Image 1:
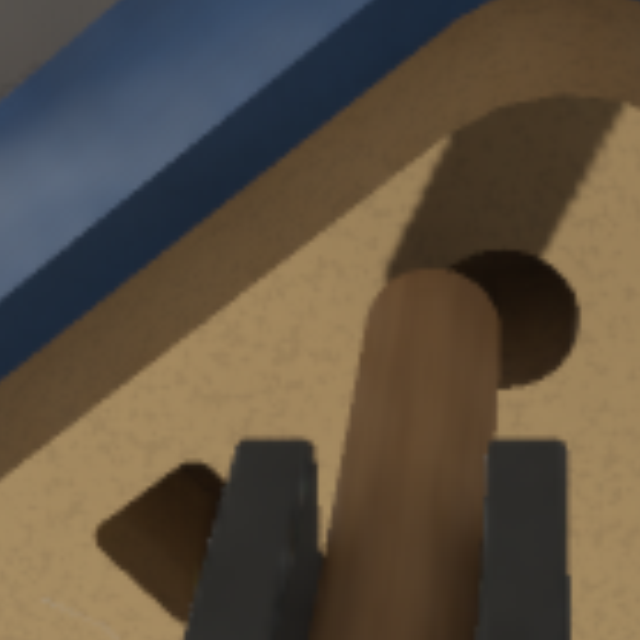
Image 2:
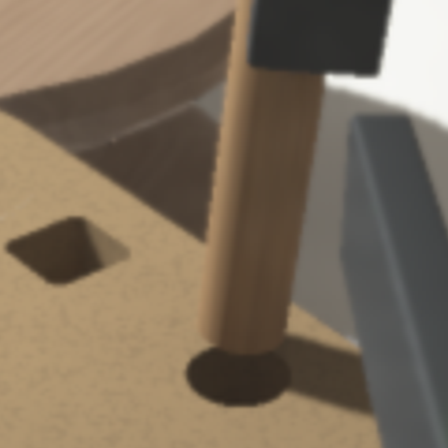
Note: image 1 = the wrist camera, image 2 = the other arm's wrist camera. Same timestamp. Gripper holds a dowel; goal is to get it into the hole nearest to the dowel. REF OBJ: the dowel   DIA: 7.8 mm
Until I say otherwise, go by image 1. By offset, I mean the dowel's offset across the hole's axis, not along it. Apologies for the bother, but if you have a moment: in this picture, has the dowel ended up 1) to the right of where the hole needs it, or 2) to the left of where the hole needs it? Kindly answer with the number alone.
2
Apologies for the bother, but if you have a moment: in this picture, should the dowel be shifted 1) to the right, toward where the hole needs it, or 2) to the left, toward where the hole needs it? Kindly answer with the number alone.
1
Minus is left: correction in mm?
4.0 mm
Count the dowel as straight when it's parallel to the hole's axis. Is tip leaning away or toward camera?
away
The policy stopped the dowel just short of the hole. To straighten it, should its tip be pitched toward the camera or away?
Its tip should be pitched toward the camera.
